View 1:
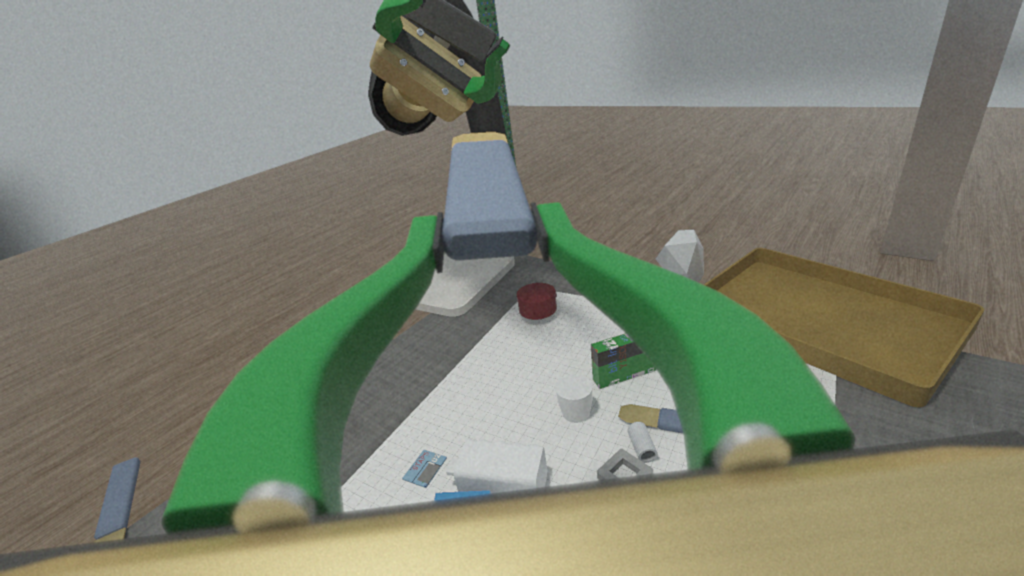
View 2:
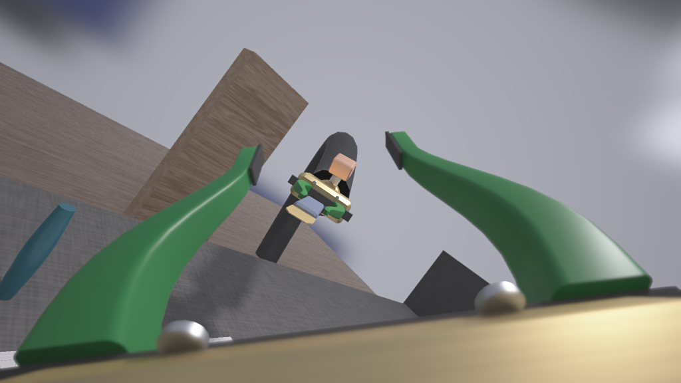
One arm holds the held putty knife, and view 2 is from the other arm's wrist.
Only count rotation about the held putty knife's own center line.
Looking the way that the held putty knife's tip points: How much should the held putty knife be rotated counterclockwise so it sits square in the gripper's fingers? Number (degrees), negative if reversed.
2.1
